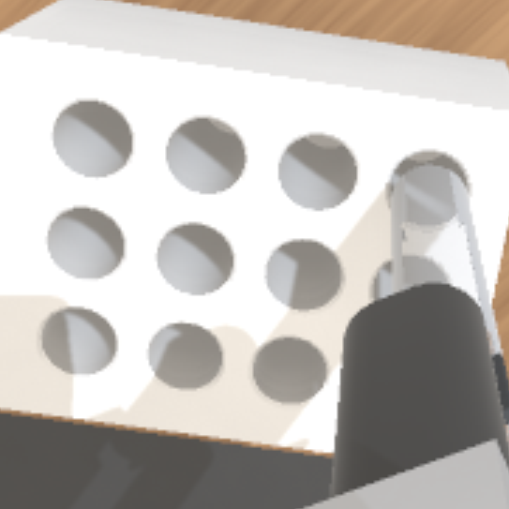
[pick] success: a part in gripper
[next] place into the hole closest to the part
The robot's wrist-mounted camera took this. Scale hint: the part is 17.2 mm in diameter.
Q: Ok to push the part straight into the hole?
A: Yes. It's lined up and straight, so push it straight in.

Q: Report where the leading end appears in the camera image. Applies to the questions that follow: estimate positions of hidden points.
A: x=429, y=200

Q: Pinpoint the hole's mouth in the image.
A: x=428, y=190

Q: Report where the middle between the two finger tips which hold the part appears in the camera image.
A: x=462, y=438

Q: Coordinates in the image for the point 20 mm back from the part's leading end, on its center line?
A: x=433, y=232

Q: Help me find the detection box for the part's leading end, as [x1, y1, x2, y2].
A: [394, 167, 464, 232]

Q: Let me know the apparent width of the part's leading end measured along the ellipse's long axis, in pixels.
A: 69

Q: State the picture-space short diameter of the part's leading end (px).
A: 65

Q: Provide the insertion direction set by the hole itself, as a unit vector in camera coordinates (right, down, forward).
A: [0.00, -0.34, 0.94]

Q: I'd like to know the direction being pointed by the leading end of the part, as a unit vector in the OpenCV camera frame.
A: [0.00, -0.34, 0.94]

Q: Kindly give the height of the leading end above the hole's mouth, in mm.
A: 7.5

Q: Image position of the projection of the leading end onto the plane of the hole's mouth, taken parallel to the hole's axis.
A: x=428, y=189
